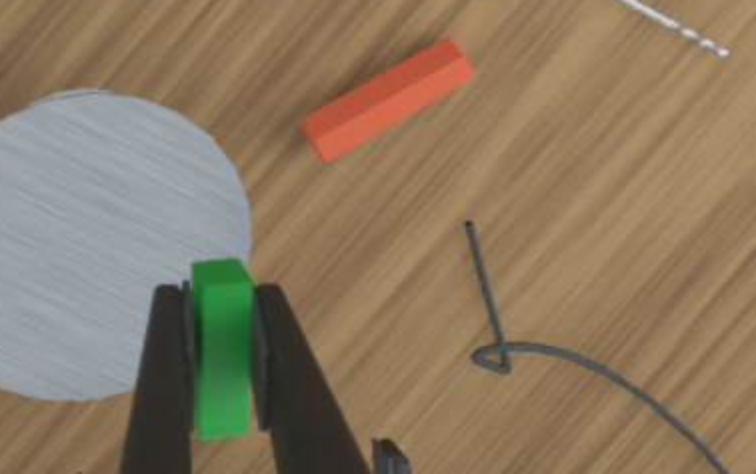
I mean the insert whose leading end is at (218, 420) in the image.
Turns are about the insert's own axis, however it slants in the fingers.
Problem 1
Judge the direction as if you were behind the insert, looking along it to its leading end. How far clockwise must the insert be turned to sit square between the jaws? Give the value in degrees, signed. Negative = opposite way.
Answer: 11.5
